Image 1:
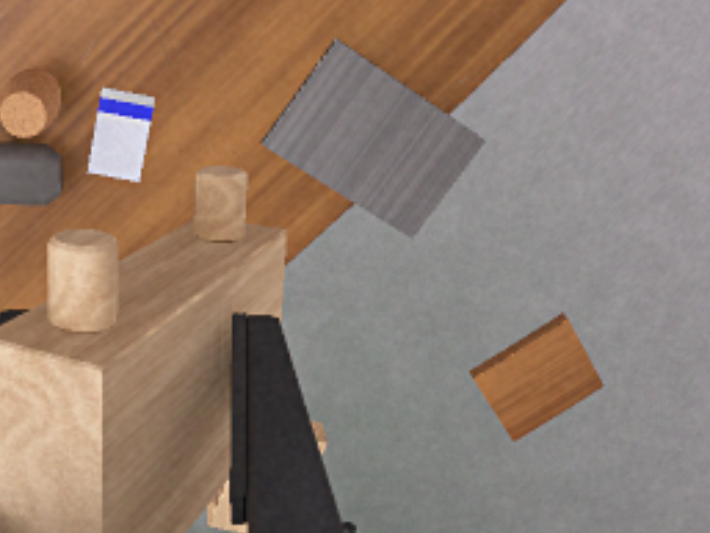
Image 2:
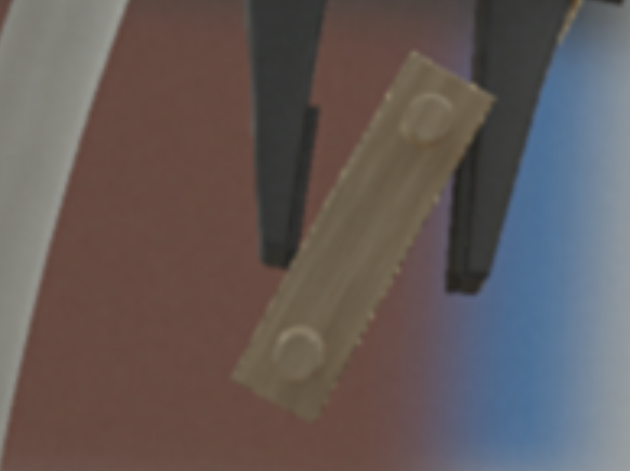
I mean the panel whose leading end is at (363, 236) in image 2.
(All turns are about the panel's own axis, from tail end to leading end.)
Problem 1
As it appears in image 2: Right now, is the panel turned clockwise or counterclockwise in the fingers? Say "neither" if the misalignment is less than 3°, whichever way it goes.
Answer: clockwise
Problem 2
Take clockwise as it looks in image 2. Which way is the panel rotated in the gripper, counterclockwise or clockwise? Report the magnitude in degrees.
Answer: 21° clockwise
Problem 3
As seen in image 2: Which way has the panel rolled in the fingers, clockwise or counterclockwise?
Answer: clockwise
